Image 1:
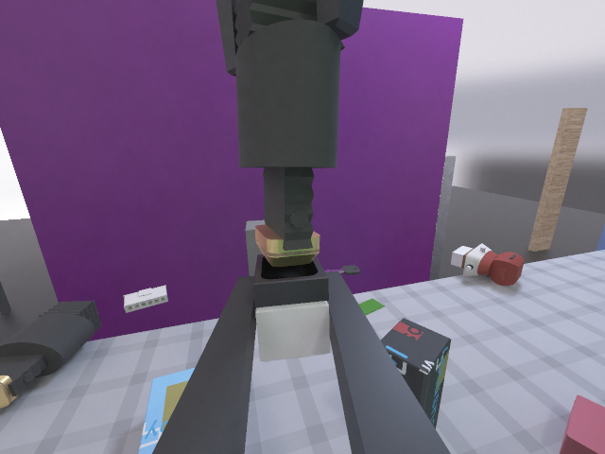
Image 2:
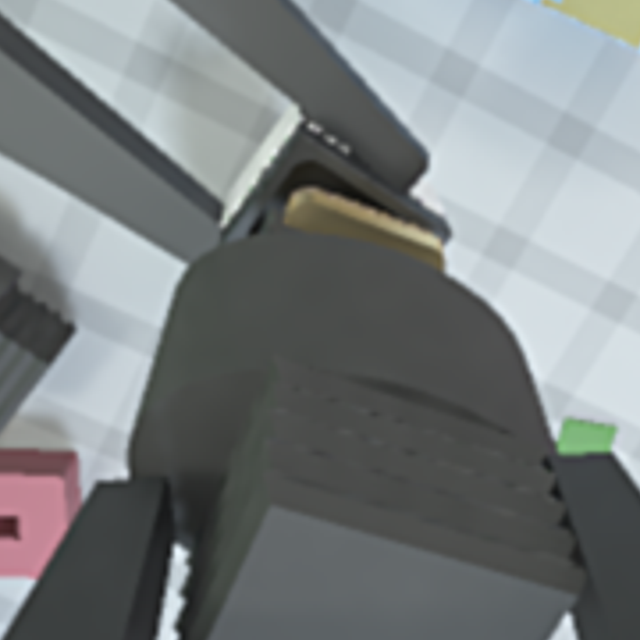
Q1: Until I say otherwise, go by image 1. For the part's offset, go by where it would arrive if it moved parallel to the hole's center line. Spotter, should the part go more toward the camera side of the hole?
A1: Yes
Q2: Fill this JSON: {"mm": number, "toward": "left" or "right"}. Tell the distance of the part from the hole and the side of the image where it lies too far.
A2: {"mm": 0.7, "toward": "left"}
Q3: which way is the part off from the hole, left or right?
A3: left
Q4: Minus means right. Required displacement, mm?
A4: -0.7 mm
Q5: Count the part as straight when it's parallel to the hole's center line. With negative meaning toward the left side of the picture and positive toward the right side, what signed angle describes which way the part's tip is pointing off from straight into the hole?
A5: -3°
